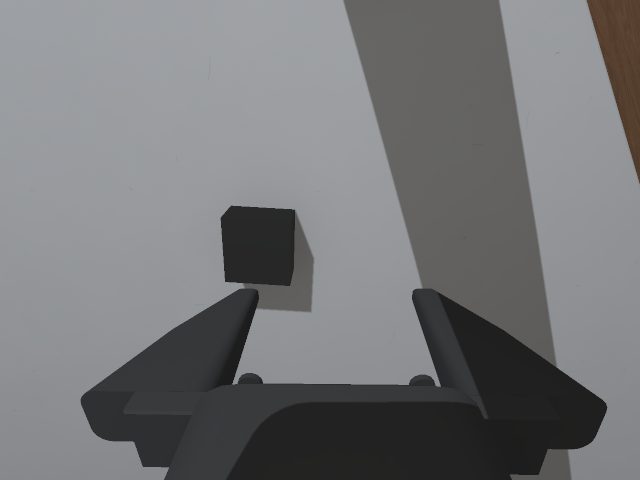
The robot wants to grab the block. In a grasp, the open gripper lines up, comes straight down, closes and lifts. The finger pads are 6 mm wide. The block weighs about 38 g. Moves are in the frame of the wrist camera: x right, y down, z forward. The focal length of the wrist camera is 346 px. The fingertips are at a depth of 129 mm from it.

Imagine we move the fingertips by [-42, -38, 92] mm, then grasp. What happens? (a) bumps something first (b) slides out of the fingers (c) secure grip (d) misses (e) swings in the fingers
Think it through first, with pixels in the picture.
Open fingertips: [218, 213] and [307, 212]
Their height above the table: 5 mm
Way in: clear.
The fingers overlap it by 18 mm from their tips.
Width at the pads: 41 mm
Once gripped, the pads press on it head-on.
Weight: about 38 g
Center of mass: [260, 245], 21 mm horizontally from the middle of where it's gripped
The pads can hold that.
Answer: c

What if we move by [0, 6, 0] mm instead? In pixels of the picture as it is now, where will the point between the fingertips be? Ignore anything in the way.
[334, 310]

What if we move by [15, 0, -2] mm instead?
[376, 295]

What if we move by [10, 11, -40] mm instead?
[380, 361]

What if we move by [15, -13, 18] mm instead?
[367, 258]

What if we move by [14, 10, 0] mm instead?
[372, 322]

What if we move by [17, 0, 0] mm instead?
[381, 294]

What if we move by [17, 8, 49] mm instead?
[363, 296]

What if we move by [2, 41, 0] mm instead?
[340, 405]
